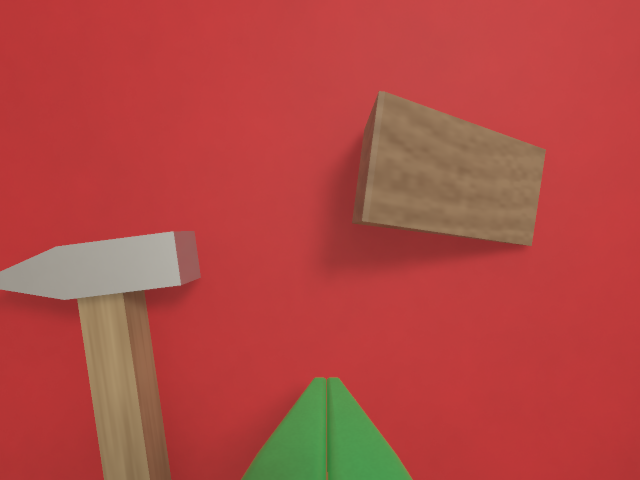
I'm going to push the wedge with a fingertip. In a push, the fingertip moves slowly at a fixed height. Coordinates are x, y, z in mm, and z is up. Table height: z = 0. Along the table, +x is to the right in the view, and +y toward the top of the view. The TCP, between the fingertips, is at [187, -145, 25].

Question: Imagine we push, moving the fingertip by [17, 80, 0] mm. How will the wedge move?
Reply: It slides, and turns clockwise by about 25° (seen from above).

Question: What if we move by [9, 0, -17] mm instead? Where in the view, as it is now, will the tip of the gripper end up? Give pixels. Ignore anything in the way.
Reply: [348, 369]

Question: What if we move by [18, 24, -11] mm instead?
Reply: [370, 316]
